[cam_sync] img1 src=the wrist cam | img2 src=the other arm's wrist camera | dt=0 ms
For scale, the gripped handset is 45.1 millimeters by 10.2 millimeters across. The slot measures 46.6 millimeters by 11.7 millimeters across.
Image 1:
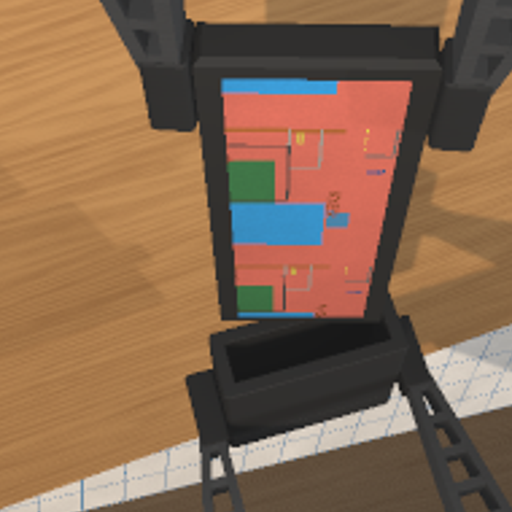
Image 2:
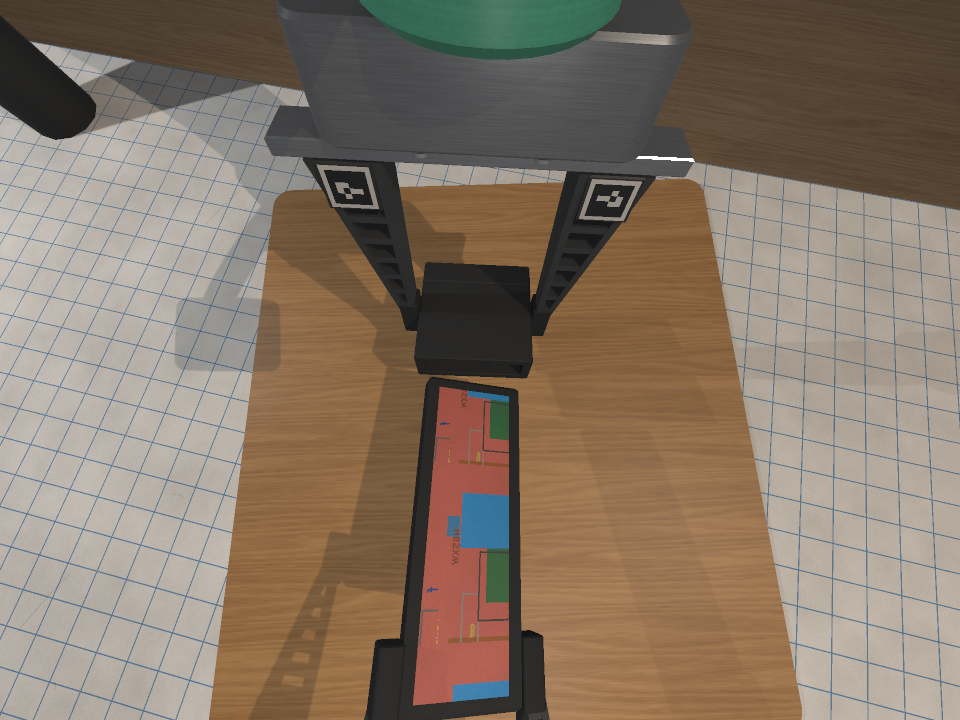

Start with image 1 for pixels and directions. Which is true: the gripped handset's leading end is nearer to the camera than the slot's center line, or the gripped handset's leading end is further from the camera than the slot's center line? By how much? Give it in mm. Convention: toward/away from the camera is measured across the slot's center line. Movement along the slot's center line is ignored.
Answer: further, 8 mm

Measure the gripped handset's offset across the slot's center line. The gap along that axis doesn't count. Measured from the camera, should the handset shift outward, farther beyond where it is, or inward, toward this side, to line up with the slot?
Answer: Inward

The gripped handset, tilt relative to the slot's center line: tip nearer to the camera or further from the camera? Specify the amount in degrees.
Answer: nearer, 1°

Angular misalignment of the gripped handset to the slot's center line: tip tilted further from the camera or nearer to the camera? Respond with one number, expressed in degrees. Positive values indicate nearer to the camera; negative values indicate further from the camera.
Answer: +1

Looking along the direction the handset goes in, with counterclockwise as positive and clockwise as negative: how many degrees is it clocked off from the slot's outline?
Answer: -16°

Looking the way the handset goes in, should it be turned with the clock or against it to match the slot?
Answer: Against it

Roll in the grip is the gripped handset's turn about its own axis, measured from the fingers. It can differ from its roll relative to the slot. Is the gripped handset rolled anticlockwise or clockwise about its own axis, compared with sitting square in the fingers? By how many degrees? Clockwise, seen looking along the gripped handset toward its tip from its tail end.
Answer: anticlockwise, 4°
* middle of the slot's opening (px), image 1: (308, 341)
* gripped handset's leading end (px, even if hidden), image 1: (300, 306)
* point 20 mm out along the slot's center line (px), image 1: (311, 315)
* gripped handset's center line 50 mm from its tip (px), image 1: (305, 227)
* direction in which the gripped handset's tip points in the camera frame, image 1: [-0.03, 0.50, 0.87]
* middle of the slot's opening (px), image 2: (473, 368)
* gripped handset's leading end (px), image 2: (472, 385)
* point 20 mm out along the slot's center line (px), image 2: (471, 408)
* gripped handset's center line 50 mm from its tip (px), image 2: (467, 492)
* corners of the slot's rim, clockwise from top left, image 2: (423, 361), (523, 365), (519, 375), (426, 371)
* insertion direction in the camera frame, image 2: [0.03, -0.90, 0.44]
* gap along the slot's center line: 5 mm
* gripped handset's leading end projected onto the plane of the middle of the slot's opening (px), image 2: (473, 375)
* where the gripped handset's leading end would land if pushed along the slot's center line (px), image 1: (299, 313)

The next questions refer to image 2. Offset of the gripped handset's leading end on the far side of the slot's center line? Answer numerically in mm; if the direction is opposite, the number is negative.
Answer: +9

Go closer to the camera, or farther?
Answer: Closer.
